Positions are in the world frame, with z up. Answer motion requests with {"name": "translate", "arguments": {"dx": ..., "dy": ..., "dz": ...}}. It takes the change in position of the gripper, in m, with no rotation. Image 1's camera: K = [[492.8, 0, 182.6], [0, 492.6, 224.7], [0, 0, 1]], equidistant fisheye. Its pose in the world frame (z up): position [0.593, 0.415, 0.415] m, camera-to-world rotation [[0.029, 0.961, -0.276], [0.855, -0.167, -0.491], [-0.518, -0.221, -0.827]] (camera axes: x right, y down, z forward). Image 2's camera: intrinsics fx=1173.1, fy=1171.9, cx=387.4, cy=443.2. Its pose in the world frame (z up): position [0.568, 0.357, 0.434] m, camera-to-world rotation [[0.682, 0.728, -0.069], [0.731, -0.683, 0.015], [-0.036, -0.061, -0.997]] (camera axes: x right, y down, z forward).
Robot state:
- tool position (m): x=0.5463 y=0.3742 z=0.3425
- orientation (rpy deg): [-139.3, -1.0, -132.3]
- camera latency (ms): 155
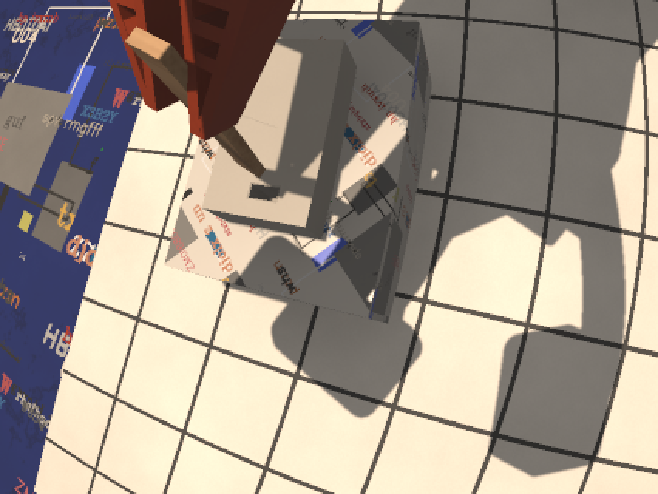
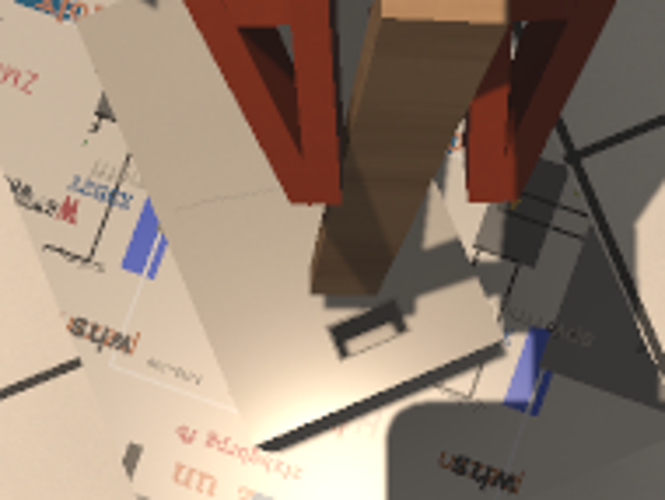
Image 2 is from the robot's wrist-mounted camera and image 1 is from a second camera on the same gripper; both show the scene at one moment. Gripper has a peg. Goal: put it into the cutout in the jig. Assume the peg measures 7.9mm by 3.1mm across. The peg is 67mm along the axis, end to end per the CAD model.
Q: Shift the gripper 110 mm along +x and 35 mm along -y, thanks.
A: {"name": "translate", "arguments": {"dx": 0.1100, "dy": -0.0350, "dz": 0.0000}}
